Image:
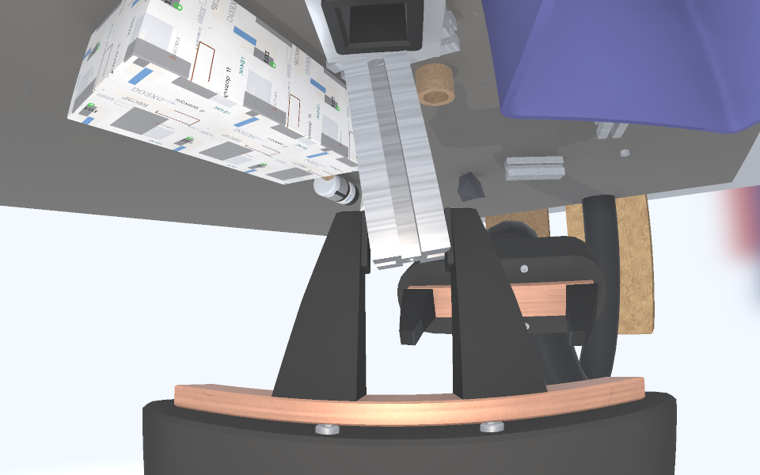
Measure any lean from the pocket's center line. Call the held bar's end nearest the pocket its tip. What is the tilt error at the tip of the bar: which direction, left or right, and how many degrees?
Left, 8°
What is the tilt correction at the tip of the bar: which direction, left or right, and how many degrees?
Right, 8°
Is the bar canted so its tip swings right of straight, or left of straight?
Left
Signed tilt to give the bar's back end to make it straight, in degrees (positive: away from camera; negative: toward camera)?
+6°
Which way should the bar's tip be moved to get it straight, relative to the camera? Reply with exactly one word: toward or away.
toward
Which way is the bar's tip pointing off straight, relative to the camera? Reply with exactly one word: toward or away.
away
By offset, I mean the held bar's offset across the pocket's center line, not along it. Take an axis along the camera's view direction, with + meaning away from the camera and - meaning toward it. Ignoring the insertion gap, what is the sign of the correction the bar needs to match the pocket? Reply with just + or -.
-
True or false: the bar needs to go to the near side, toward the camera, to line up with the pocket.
True
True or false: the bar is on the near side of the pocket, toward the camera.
False
